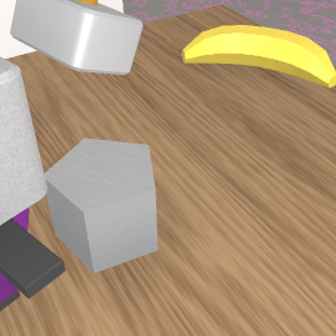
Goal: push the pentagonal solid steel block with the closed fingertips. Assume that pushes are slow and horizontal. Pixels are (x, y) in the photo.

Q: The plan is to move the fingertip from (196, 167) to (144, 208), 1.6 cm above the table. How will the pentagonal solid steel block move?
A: It slides, and turns clockwise by about 10° (seen from above).
